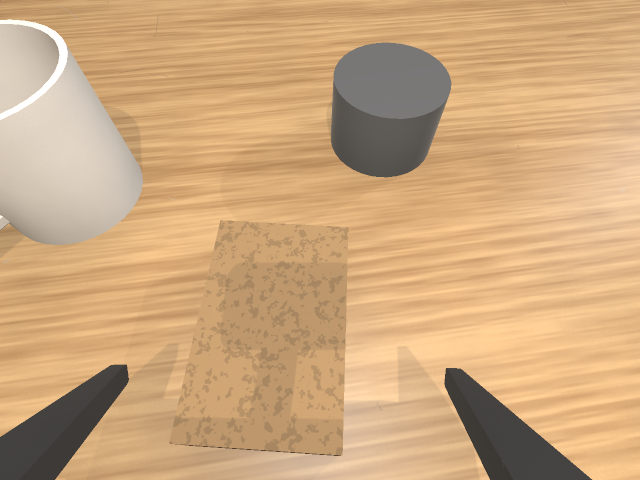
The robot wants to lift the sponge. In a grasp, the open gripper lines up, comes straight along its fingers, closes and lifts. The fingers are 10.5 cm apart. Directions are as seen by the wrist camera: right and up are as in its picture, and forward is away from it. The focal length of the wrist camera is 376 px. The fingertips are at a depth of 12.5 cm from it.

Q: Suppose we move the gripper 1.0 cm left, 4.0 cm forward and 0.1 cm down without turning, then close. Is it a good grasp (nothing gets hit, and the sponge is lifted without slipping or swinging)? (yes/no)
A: yes

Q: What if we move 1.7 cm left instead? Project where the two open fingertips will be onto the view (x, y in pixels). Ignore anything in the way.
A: (76, 372) and (393, 375)

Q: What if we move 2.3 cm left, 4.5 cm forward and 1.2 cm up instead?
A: (127, 310) and (361, 312)
